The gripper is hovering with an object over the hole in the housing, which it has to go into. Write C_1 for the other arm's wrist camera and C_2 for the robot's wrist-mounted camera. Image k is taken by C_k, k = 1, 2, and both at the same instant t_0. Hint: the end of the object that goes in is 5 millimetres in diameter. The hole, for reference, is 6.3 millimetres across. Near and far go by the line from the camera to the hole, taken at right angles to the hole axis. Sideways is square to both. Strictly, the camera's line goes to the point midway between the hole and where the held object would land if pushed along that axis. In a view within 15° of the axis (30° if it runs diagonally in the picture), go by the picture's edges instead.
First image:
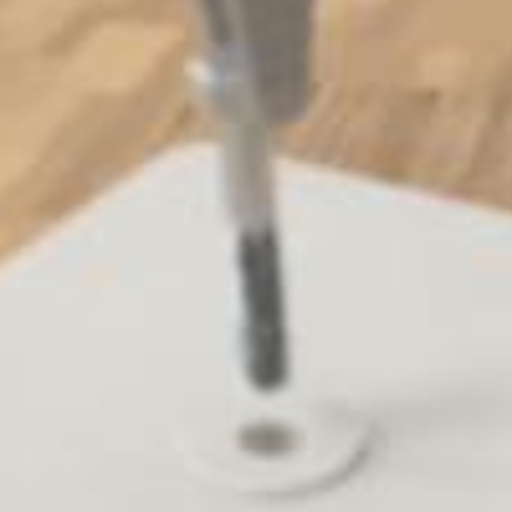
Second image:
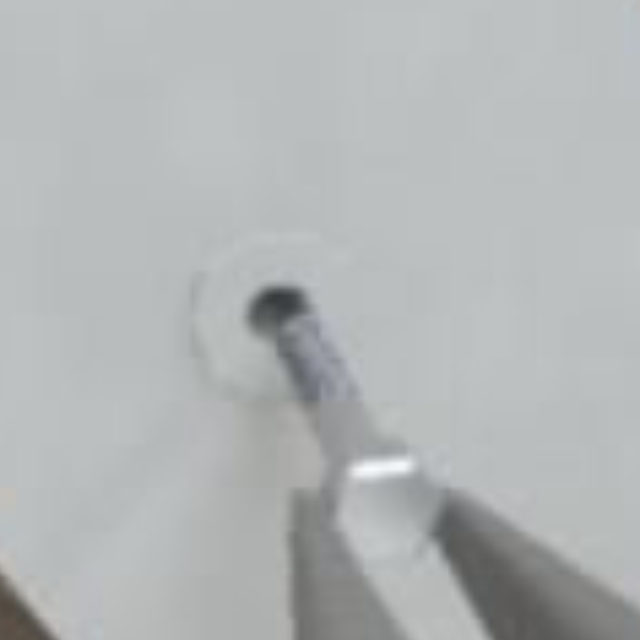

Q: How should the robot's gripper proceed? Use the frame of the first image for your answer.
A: Shift the object 0.6 mm closer to the camera. Then guide it straight in.
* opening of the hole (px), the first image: (273, 435)
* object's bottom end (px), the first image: (265, 381)
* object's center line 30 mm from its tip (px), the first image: (240, 84)
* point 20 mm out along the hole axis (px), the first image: (257, 244)
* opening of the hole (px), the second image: (280, 318)
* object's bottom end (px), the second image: (298, 339)
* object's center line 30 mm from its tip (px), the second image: (378, 498)
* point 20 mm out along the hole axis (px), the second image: (324, 408)
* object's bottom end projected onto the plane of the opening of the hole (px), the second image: (287, 317)
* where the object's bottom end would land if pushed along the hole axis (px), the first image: (269, 432)
